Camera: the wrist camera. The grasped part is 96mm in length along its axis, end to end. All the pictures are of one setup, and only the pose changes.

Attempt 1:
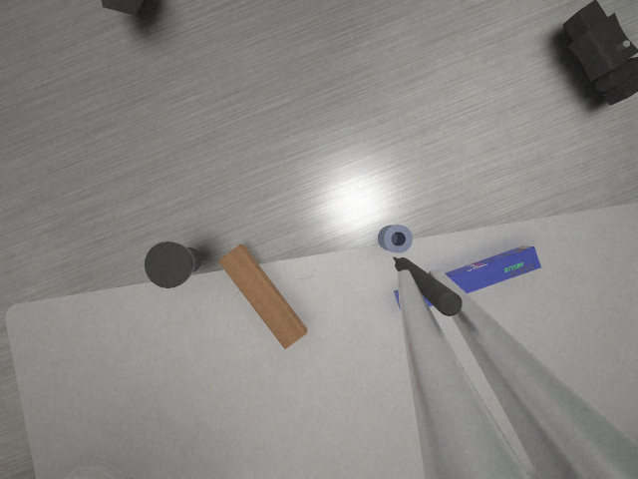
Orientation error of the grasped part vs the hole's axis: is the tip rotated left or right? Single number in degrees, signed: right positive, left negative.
1.0

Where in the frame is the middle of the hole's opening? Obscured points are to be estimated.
(398, 238)

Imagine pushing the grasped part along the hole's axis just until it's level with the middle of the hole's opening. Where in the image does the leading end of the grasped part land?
(387, 255)

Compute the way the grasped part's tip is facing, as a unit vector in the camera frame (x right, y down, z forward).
[0.02, -0.12, 0.99]

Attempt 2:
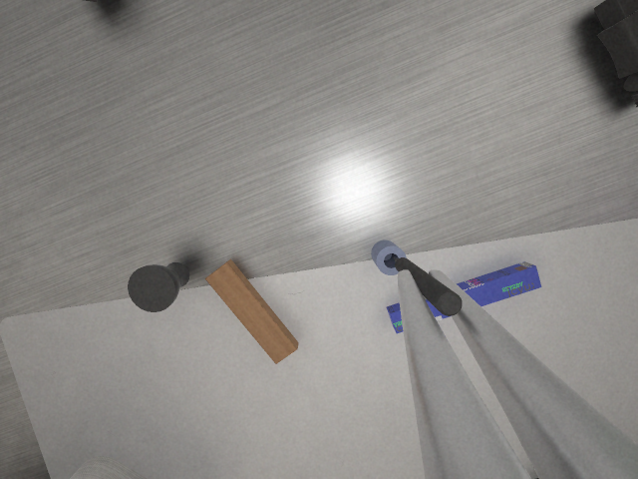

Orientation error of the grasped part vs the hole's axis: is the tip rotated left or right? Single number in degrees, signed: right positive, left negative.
0.0

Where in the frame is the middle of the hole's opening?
(391, 260)

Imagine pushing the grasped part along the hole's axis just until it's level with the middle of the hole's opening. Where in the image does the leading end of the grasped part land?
(391, 255)

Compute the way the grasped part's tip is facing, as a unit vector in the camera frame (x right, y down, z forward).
[0.02, -0.12, 0.99]

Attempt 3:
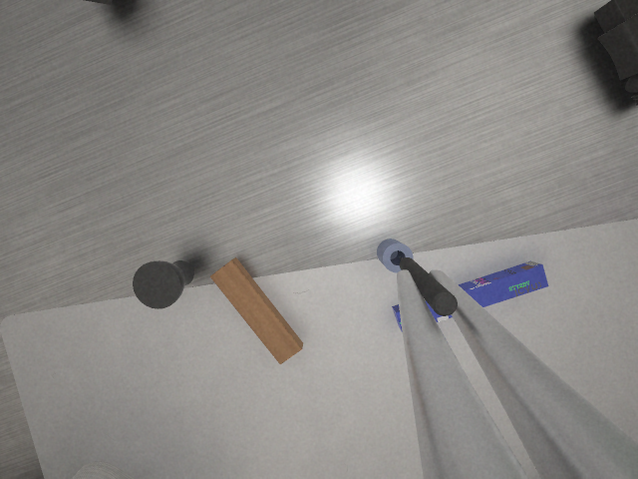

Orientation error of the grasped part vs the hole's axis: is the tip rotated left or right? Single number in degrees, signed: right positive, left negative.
3.6

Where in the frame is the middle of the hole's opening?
(397, 258)

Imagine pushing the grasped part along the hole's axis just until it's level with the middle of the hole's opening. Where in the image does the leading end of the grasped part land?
(397, 255)

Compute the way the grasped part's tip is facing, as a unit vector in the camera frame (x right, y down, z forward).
[0.09, -0.12, 0.99]
